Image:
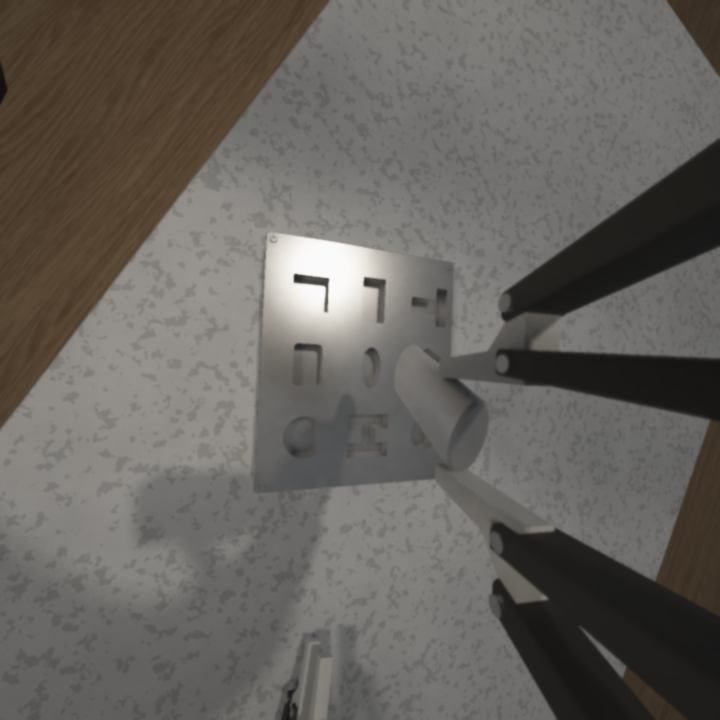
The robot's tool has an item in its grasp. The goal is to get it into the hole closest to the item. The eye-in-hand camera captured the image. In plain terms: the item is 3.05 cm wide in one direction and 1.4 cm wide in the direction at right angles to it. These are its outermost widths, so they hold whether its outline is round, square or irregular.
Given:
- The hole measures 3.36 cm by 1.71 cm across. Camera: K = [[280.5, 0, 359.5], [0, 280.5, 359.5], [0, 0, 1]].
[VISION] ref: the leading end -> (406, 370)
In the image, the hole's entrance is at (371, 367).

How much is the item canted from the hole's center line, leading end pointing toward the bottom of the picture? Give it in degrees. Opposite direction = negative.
-21.9
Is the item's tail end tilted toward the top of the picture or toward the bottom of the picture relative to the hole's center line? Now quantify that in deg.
Down, 21.9 degrees
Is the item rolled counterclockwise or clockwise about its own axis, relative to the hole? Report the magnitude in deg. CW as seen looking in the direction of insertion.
0.0 degrees
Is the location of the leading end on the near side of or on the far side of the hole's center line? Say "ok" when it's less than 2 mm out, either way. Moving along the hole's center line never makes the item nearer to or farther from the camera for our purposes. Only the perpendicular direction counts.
Near side
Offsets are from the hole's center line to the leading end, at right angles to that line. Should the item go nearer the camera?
No
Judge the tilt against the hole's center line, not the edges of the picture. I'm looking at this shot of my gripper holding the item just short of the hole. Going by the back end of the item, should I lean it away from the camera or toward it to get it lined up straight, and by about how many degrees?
Away from the camera, 2.3°
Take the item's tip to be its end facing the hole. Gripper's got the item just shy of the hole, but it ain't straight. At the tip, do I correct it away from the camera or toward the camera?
Toward
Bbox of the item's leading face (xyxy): [395, 346, 418, 393]
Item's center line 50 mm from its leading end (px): (454, 423)
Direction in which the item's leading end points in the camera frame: [-0.20, -0.36, 0.91]
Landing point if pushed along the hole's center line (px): (362, 367)
